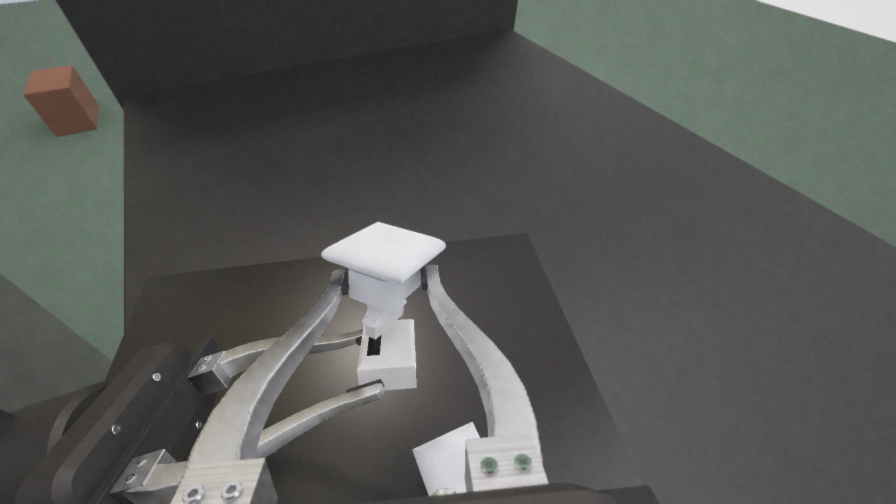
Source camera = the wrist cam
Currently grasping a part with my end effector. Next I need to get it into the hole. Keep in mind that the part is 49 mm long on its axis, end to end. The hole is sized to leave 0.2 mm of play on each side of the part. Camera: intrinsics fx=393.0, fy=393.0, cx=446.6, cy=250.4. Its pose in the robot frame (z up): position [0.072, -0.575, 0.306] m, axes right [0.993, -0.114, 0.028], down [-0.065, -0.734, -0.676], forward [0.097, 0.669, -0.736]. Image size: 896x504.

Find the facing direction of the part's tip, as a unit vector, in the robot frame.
[-0.10, -0.37, -0.92]
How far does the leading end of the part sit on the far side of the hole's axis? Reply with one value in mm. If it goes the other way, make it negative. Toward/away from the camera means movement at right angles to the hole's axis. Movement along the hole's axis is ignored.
2
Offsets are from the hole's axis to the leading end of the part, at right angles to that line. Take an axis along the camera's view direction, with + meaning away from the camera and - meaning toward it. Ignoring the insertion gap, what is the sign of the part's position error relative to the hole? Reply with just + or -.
+
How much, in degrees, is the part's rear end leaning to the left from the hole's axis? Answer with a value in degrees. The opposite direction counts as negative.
-5
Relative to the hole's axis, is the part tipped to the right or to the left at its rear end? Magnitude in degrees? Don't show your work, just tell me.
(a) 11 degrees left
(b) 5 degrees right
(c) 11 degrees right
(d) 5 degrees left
b
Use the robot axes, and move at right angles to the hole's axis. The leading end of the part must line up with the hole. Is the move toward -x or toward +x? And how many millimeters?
-x, 5 mm
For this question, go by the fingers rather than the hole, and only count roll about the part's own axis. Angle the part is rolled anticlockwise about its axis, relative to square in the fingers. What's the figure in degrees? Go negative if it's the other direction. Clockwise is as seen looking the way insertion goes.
-31
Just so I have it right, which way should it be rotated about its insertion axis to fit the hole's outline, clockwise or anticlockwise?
Anticlockwise
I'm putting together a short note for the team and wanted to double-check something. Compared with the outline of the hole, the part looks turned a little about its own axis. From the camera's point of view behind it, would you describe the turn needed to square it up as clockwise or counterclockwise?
Counterclockwise
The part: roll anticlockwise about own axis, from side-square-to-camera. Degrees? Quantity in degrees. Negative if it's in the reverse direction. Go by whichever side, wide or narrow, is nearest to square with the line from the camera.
-33
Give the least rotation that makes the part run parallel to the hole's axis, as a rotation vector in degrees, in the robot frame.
[0, -5, 2]
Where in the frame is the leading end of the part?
[385, 324]
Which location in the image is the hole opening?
[375, 338]
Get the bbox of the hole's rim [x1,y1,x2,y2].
[366, 322, 382, 356]
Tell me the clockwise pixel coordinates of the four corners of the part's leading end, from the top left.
[366, 335], [393, 311], [402, 314], [375, 339]
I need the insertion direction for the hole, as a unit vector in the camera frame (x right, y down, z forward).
[0.01, 0.90, 0.44]
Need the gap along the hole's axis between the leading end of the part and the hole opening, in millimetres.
6 mm
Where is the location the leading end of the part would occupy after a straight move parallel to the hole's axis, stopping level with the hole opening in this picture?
[385, 334]
